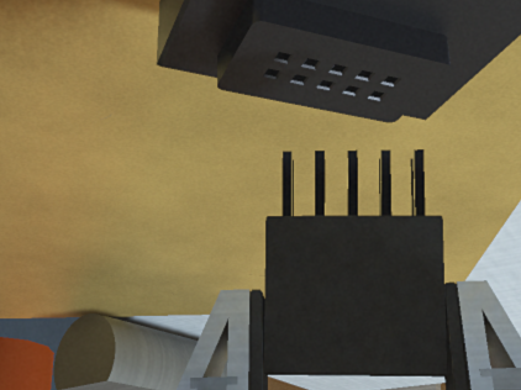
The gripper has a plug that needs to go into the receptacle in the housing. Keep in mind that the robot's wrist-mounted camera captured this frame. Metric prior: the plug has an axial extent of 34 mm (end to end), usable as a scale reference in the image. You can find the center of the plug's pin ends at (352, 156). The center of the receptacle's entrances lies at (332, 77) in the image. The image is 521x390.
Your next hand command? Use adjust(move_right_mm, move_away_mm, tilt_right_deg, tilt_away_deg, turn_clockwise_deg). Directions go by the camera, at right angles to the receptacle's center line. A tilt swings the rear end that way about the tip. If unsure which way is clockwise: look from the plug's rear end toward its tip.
adjust(-2.6, 4.2, 3, -12, 26)
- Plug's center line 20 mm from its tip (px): (353, 281)
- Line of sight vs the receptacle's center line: 56.9°
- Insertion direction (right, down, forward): [-0.02, -0.93, 0.37]
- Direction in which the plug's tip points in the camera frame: [0.01, -0.98, 0.17]
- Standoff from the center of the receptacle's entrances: 17.6 mm
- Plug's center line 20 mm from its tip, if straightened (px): (359, 275)
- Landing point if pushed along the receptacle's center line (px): (346, 62)
